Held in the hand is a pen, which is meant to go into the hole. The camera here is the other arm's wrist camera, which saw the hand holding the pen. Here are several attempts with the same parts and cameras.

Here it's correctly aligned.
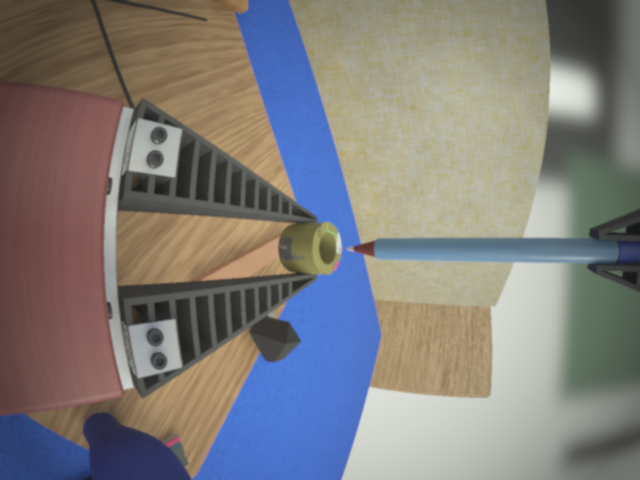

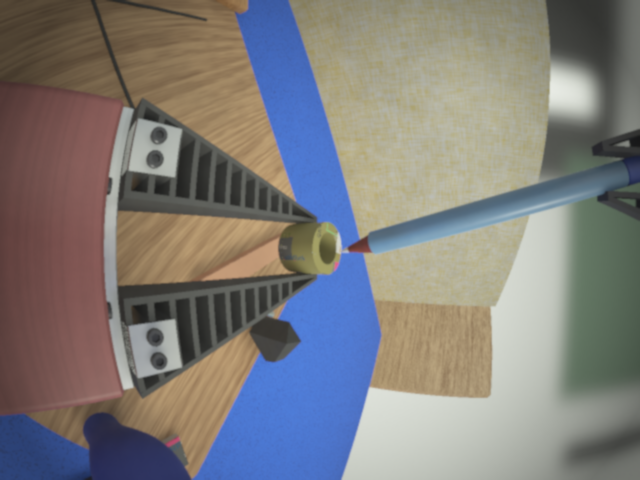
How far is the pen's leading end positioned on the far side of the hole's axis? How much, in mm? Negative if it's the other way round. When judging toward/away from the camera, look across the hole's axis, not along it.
-9.6
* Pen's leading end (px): (341, 251)
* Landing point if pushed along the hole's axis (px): (318, 251)
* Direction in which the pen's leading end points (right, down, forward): [-0.78, 0.22, 0.58]
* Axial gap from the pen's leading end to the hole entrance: 14.1 mm

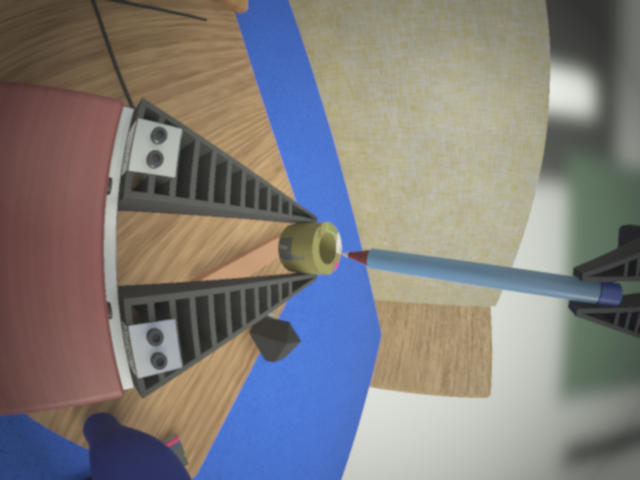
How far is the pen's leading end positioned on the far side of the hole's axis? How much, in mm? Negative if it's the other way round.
4.3
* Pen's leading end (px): (342, 253)
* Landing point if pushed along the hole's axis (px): (332, 253)
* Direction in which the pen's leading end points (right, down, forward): [-0.83, -0.12, 0.54]
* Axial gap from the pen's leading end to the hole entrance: 6.3 mm

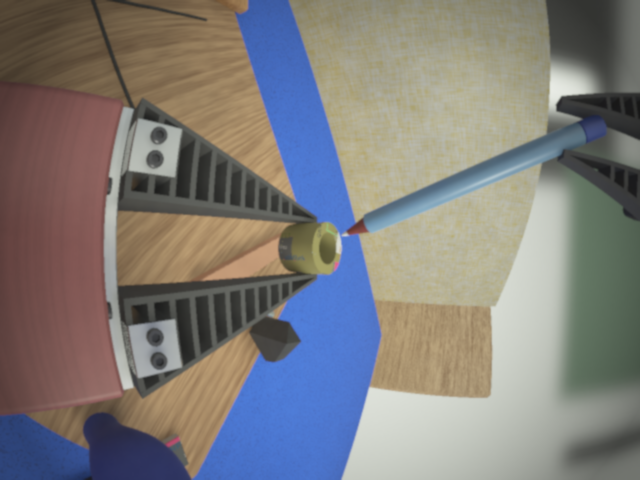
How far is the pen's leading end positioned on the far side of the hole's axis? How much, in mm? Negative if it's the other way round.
4.0
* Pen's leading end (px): (341, 235)
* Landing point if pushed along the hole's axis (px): (331, 235)
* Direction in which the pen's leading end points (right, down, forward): [-0.76, 0.32, 0.56]
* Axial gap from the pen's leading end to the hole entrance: 6.4 mm

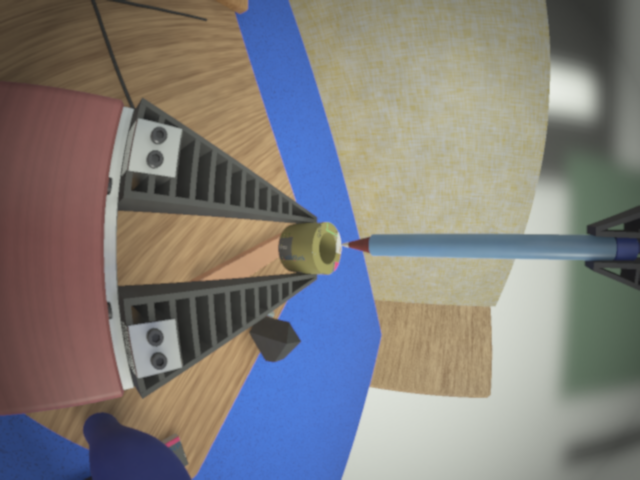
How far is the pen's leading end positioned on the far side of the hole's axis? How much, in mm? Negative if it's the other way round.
-1.5
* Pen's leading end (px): (342, 244)
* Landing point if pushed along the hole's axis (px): (326, 244)
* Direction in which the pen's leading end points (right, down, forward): [-0.83, -0.01, 0.55]
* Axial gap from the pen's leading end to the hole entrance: 9.6 mm

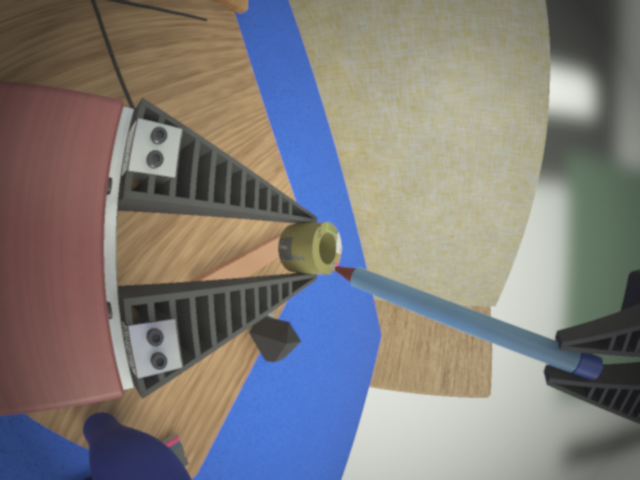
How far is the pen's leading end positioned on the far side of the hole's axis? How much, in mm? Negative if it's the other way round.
1.9
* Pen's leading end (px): (329, 265)
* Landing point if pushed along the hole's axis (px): (329, 265)
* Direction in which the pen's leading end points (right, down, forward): [-0.77, -0.28, 0.57]
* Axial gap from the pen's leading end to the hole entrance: 0.3 mm

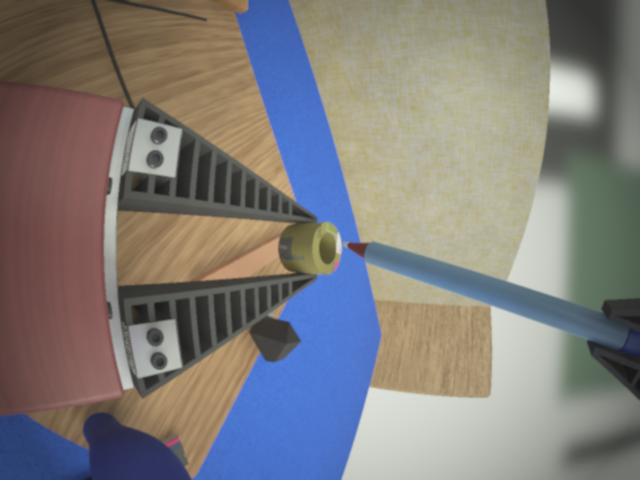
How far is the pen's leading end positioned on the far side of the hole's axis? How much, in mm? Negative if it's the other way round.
-5.4
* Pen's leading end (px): (342, 243)
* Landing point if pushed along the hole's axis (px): (322, 243)
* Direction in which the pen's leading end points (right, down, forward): [-0.72, -0.25, 0.65]
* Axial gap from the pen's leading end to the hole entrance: 12.0 mm

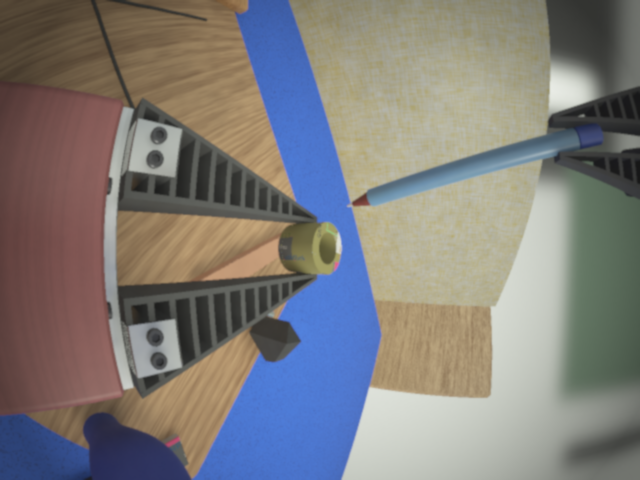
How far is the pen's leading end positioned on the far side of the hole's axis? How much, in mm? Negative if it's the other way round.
22.1
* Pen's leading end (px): (347, 206)
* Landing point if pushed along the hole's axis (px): (345, 206)
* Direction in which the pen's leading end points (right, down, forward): [-0.74, 0.18, 0.64]
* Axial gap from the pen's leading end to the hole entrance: 1.4 mm
